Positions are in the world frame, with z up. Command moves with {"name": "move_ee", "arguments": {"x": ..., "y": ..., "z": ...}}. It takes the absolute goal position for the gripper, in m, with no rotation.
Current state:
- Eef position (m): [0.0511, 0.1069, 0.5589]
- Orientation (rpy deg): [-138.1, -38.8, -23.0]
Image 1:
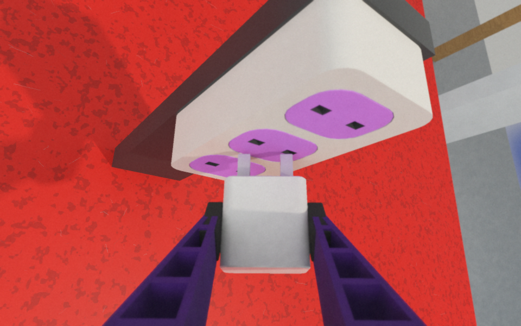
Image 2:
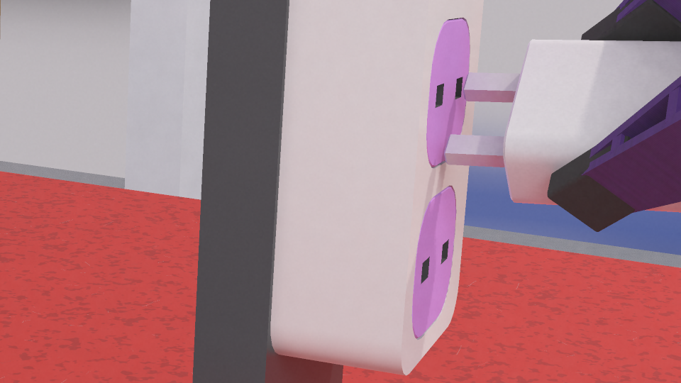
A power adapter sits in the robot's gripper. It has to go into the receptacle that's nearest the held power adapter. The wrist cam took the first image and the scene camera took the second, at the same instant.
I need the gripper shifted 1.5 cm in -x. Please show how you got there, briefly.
Now at [0.0511, 0.1069, 0.5589]
Move by [-0.0150, 0.0000, 0.0000]
x: 0.0511 - 0.0150 = 0.0361
y: 0.1069 + 0.0000 = 0.1069
z: 0.5589 + 0.0000 = 0.5589
Final answer: {"name": "move_ee", "arguments": {"x": 0.0361, "y": 0.1069, "z": 0.5589}}
